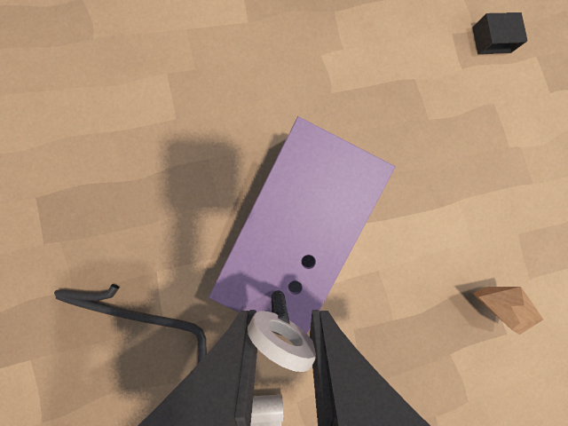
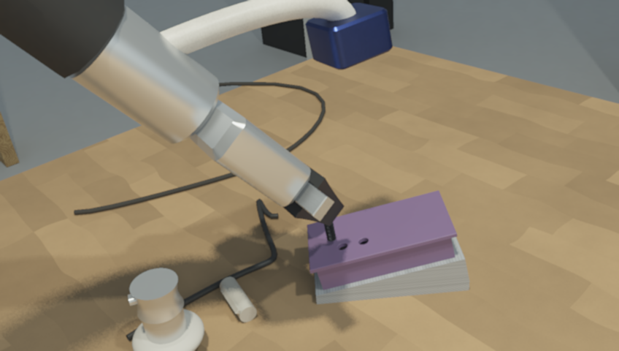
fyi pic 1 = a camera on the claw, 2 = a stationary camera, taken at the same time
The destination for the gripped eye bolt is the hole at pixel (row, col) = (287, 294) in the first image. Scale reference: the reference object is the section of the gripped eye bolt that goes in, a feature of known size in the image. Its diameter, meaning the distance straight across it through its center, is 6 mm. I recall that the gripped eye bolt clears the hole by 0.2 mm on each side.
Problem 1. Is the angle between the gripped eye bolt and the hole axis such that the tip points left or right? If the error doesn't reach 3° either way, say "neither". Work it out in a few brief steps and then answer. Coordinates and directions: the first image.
Tip at [277, 296]
30 mm back along its center line: [281, 330]
If it were straight, that would be at [275, 338]
The difference has a component of 6.5 px right
At about 3.21 px/mm, that's 6.5 / 3.21 = 2.0 mm
Its back end leans asin(2.0 / 30) = 4° that way, so its tip points left
Answer: Left

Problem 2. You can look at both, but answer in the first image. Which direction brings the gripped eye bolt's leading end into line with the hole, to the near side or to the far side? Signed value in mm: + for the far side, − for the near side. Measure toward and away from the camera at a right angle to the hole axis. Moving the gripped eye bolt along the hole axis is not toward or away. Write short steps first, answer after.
The first image: tip at [277, 296], hole at [294, 287]
The second image: tip at [331, 238], hole at [342, 246]
Let g be the gap along the axis, d the offset away from the first image's camera, and s the offset to the right in the first image
s ≈ -7.6 mm
In the first image it looks 2.8 mm out along the axis: 0.38 g + 0.92 d + 0.08 s = 2.8
In the second image it looks 6.6 mm out along the axis: 0.8 g - 0.22 d - 0.56 s = 6.6
Solving: g = 3.5 mm, d = 2.2 mm
Answer: -2.2

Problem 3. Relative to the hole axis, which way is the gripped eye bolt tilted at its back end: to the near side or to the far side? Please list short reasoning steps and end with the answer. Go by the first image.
If it were straight, the gripped eye bolt would be seen about 24° from end-on
It's seen about 19° from end-on
Its back end leans 24 - 19 = 5° to the near side, so its tip points to the far side
Answer: Near side
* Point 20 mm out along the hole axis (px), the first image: [297, 309]
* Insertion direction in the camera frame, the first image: [0.00, -0.07, 1.00]
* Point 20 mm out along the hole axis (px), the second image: [334, 220]
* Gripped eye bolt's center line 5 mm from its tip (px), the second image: [330, 232]
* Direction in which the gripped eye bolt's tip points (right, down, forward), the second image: [0.18, 0.83, 0.52]
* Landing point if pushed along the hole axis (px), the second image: [333, 243]
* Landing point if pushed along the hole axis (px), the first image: [278, 293]
